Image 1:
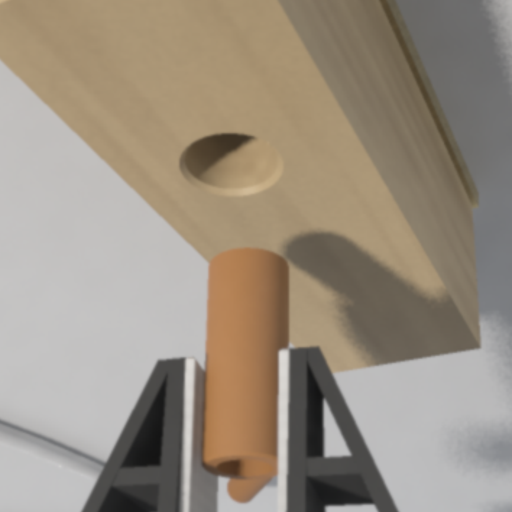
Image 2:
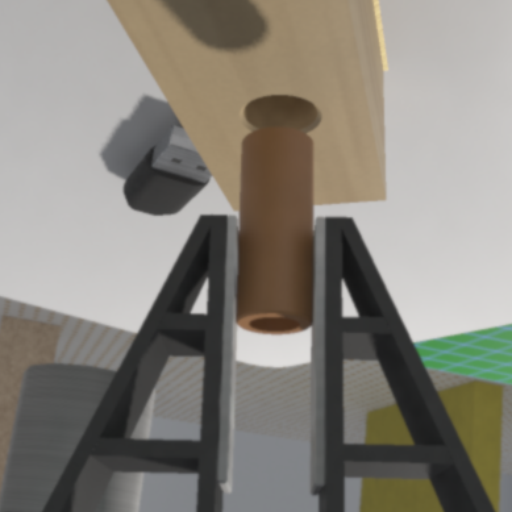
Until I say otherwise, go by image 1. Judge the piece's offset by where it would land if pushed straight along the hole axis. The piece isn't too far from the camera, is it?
Yes, it is.
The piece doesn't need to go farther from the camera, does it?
No, it doesn't.
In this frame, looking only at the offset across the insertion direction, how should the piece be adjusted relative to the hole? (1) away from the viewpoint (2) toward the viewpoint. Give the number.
2
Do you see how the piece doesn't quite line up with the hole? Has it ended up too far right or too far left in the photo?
It's ended up too far right.
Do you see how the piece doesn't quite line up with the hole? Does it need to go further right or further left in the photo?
It needs to go further left.
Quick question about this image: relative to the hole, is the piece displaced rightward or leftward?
It's displaced rightward.
